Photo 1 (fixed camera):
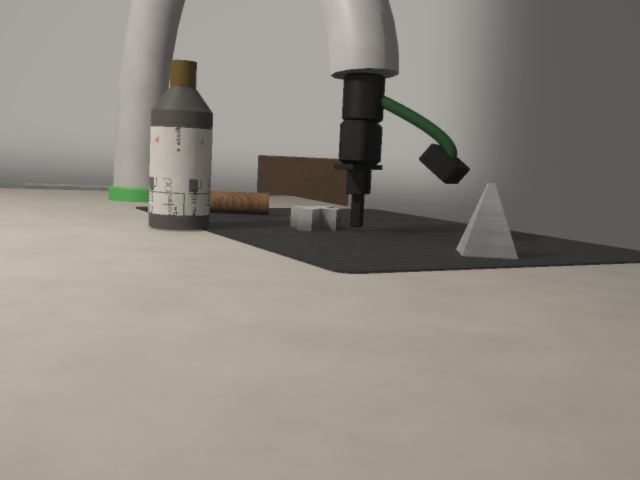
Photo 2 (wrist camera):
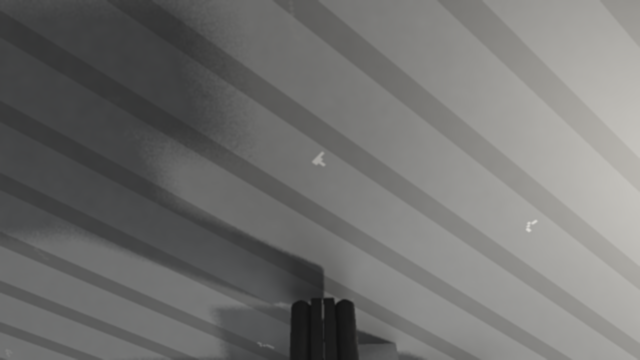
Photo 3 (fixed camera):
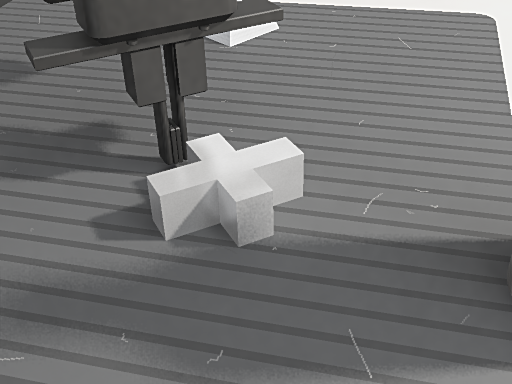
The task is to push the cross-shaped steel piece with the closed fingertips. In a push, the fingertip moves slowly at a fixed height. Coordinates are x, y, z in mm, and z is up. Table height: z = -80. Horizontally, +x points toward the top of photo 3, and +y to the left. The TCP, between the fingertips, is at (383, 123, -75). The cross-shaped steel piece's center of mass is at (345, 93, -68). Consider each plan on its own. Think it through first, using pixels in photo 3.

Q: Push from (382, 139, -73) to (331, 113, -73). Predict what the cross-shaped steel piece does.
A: Center of mass: (228, 186)
Path: (143, 155) to (184, 213)
Looking along the push, its line passes 24 mm right of the center of mass.
Pushing on the right turns it counterclockwise.
Answer: It slides, and turns counterclockwise by about 25° (seen from above).

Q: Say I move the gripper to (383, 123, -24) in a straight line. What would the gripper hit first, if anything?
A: Path of the gripper's tip: (174, 157) to (164, 66)
Height above the table: 5 mm to 56 mm
Nothing is in the way.
Answer: Nothing

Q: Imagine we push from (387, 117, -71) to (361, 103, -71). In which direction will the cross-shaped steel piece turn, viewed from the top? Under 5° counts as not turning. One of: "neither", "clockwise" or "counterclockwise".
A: Center of mass: (228, 186)
Path: (186, 146) to (209, 173)
Looking along the push, its line passes 1 mm right of the center of mass.
That leaves almost no lever to turn it.
Answer: neither
